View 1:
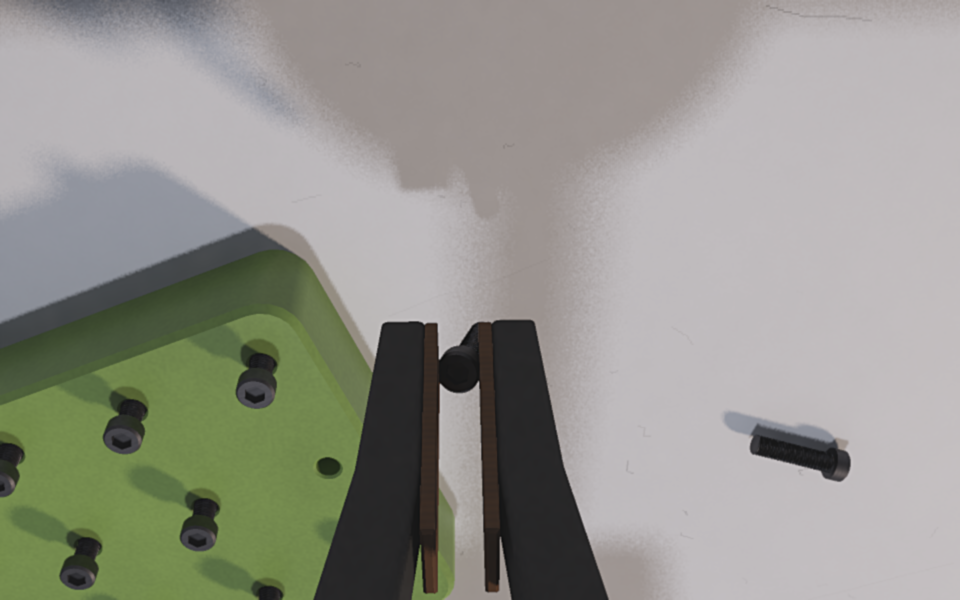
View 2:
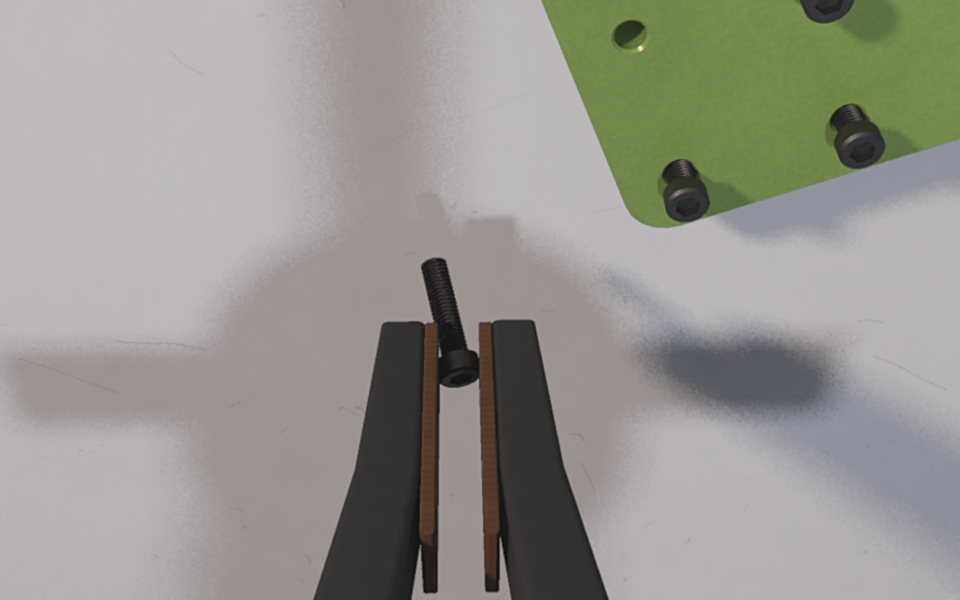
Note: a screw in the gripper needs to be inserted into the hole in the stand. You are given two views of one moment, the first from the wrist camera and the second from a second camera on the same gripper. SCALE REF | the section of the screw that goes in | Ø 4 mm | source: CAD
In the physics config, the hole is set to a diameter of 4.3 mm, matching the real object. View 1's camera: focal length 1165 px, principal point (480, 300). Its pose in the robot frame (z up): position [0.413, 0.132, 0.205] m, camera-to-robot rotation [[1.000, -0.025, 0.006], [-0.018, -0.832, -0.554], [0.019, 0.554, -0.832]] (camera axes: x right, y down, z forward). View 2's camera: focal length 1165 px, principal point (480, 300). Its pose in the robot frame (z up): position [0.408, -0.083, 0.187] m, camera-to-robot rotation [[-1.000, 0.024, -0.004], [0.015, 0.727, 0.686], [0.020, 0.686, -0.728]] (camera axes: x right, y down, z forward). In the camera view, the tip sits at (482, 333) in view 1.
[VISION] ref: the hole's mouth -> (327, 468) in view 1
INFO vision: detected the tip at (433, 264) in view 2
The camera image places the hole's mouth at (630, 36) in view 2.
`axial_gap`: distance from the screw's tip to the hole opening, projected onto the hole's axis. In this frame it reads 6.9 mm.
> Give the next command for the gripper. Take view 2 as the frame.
Swing the screw's back end 10° left and 19° closer to the camera, pivoting on its tip. Shift the screw 29.6 mm right and 30.4 mm closer to the camera. Then guide it straight in.
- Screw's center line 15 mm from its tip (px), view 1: (462, 364)
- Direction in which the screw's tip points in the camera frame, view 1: [0.18, -0.27, 0.95]
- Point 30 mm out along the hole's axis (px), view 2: (661, 176)
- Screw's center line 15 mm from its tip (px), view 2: (455, 354)
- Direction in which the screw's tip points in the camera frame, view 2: [-0.22, -0.86, 0.47]
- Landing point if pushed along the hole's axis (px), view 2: (433, 233)
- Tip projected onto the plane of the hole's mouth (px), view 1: (481, 307)
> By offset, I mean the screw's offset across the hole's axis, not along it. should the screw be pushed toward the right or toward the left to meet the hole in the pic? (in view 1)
toward the left
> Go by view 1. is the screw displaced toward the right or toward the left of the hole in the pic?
toward the right
